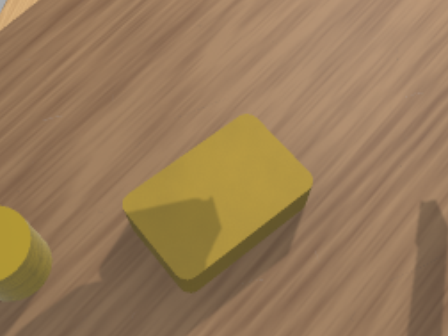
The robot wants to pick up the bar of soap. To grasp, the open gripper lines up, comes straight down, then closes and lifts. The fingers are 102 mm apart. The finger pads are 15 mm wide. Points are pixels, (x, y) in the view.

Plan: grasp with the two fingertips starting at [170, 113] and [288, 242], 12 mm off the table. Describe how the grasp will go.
It's held firmly, and lifts cleanly.
